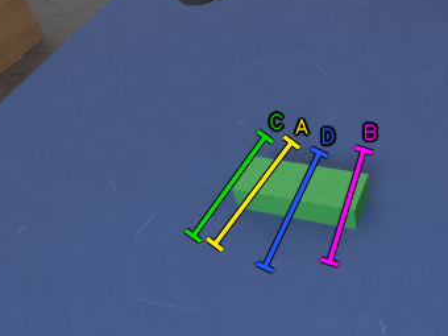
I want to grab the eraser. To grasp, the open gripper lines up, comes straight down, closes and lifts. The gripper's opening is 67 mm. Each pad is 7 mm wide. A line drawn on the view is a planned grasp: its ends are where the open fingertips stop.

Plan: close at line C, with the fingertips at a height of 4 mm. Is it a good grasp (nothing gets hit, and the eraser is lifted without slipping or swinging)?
No.
